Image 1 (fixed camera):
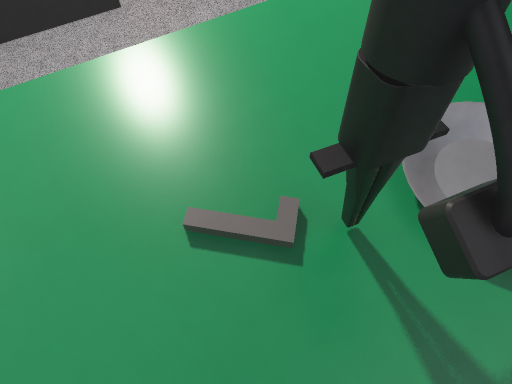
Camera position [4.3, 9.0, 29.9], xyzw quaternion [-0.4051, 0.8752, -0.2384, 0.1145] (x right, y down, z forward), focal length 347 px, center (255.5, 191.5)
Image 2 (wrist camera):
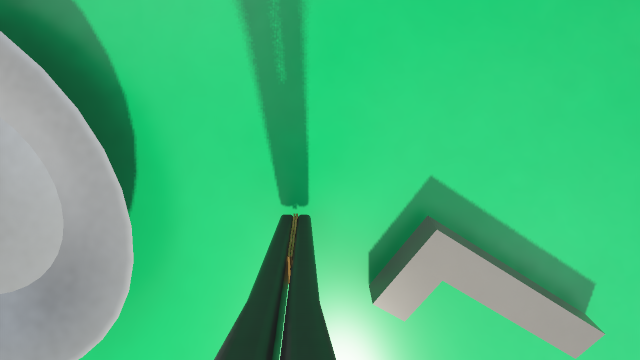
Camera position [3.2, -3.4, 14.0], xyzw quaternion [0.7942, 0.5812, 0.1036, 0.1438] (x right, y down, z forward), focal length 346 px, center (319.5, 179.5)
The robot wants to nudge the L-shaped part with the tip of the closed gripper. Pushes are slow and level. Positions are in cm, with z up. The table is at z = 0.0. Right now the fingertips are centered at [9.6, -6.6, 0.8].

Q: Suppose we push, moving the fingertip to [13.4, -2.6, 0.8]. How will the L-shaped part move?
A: It slides along with almost no turn.

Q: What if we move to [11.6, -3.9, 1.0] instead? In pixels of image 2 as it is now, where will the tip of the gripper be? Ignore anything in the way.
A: [367, 252]
